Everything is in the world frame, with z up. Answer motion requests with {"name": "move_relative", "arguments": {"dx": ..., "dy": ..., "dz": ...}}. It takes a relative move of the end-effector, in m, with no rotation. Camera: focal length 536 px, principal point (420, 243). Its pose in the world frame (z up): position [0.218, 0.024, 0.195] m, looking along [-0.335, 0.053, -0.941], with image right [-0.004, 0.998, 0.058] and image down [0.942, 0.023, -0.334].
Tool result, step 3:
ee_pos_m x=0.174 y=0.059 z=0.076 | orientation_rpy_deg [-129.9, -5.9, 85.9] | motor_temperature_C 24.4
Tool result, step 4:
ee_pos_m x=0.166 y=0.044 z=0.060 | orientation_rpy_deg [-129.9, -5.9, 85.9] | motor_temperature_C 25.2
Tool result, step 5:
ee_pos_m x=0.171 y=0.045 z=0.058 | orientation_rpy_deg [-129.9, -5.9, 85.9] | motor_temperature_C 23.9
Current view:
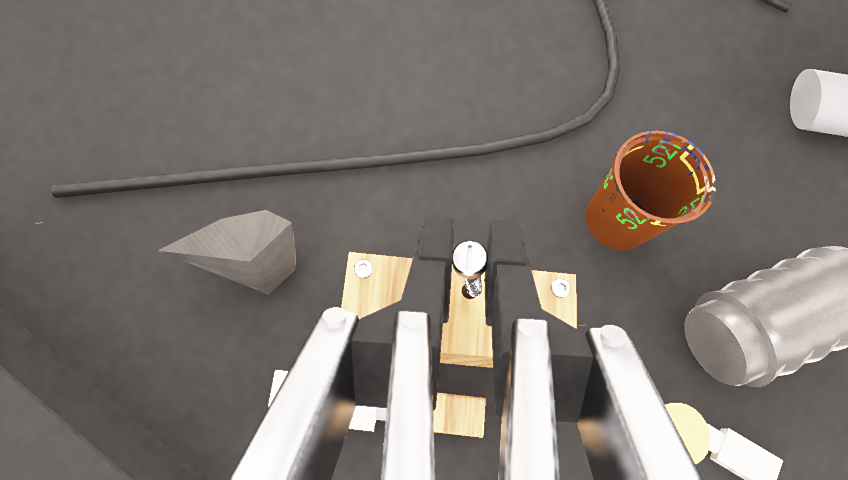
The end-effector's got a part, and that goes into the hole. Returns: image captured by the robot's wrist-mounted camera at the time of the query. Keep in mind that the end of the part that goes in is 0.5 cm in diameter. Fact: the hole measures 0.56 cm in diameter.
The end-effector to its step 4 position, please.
{"name": "move_relative", "arguments": {"dx": -0.005, "dy": -0.001, "dz": 0.002}}
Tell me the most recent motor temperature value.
23.9 C
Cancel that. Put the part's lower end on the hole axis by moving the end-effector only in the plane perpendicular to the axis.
{"name": "move_relative", "arguments": {"dx": -0.001, "dy": -0.001, "dz": 0.000}}
